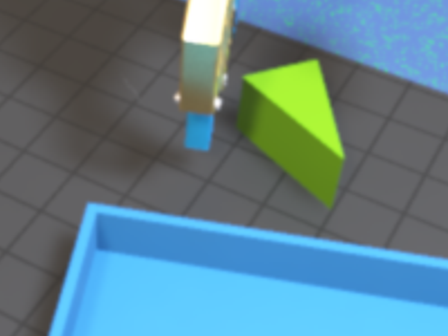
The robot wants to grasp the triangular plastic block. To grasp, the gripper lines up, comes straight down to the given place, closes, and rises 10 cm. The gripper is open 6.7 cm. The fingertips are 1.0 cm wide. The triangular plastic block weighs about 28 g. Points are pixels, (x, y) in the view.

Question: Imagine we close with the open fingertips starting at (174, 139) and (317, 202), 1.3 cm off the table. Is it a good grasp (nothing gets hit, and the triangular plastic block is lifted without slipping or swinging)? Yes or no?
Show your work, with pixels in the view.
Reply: Way in: clear.
Between the pads: nothing. They close 0.8 cm to the side of it.
Answer: No
